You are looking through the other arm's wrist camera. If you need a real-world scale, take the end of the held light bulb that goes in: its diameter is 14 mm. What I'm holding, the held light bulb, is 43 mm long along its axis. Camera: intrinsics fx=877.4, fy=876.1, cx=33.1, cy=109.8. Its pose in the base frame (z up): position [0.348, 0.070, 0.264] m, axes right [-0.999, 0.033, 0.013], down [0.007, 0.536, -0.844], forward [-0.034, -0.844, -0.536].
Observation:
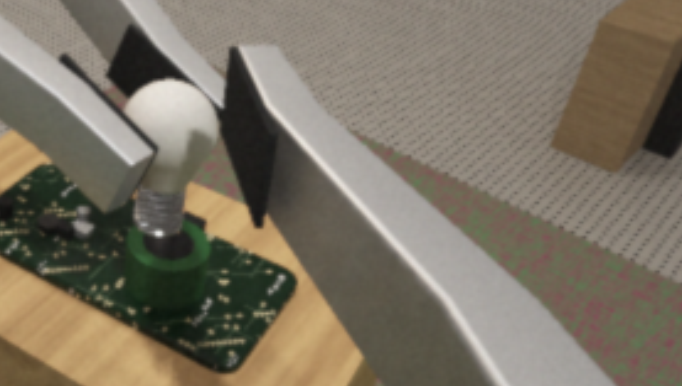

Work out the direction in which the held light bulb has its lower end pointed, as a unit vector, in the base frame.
[0.04, 0.15, -0.99]

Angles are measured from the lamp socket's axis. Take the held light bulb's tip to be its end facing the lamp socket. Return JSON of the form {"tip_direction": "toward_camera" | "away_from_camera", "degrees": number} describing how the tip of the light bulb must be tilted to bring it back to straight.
{"tip_direction": "away_from_camera", "degrees": 9}

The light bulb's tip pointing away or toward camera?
toward

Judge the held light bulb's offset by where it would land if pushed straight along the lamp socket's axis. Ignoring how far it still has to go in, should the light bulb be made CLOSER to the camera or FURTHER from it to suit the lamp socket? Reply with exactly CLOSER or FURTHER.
FURTHER

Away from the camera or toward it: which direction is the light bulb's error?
Toward the camera.

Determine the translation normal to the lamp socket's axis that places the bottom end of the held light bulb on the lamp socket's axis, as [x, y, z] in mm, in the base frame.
[-5.1, -5.4, 0.0]

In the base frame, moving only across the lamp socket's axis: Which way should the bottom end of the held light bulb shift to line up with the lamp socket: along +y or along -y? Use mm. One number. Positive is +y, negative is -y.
-5

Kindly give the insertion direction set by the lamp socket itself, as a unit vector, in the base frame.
[0.00, 0.00, -1.00]

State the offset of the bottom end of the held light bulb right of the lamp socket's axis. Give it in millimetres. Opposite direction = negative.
-4

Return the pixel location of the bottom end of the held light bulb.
(157, 224)

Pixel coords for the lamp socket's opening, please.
(168, 242)

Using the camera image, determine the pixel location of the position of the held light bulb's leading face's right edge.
(181, 227)

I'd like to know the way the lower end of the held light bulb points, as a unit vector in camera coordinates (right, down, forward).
[-0.05, 0.91, 0.40]

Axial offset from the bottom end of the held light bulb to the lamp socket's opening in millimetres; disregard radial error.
12 mm

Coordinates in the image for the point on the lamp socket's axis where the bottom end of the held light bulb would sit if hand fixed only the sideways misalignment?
(172, 212)

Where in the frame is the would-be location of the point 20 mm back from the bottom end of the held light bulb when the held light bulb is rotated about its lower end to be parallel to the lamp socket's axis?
(163, 167)

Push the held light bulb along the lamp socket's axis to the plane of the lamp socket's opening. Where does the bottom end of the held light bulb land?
(153, 255)
